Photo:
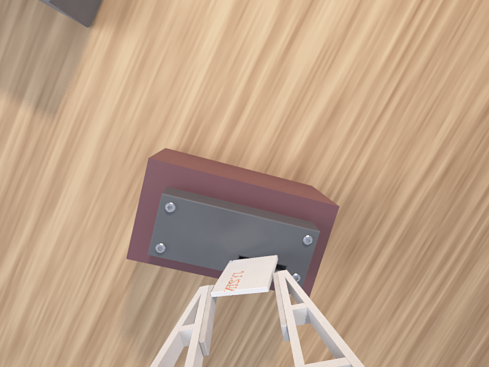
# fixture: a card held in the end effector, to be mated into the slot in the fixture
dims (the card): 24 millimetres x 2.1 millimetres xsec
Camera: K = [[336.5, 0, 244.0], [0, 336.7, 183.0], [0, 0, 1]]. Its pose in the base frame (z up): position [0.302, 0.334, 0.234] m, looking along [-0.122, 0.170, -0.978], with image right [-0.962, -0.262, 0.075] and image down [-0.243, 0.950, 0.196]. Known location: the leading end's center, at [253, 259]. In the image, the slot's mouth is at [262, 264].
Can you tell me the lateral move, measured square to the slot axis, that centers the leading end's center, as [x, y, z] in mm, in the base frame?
[-6.6, 4.2, 0.0]
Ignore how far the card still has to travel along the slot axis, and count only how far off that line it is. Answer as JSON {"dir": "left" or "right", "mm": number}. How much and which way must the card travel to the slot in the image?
{"dir": "right", "mm": 3.6}
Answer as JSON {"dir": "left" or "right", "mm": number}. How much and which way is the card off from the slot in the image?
{"dir": "left", "mm": 3.6}
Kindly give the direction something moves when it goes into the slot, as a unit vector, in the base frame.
[0.00, 0.00, -1.00]
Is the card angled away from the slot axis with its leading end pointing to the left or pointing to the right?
Right
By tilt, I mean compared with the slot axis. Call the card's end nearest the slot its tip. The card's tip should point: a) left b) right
a
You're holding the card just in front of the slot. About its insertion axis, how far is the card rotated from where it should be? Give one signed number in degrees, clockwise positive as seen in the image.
-28°
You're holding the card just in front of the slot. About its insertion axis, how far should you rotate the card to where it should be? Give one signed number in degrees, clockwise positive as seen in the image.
+28°
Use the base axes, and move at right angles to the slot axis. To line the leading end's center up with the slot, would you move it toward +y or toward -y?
+y
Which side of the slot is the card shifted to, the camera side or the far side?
The camera side, 6.9 mm.
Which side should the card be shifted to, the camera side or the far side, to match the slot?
The far side, 6.9 mm.
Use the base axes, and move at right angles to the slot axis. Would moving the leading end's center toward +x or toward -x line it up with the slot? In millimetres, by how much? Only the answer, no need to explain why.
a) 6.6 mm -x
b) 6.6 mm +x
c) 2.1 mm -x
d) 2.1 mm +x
a
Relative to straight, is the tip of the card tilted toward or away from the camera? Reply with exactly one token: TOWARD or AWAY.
AWAY
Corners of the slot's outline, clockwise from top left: [239, 256], [286, 266], [284, 273], [237, 262]
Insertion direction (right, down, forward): [-0.07, -0.20, 0.98]
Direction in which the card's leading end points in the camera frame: [0.21, -0.19, 0.96]
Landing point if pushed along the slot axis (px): [252, 254]
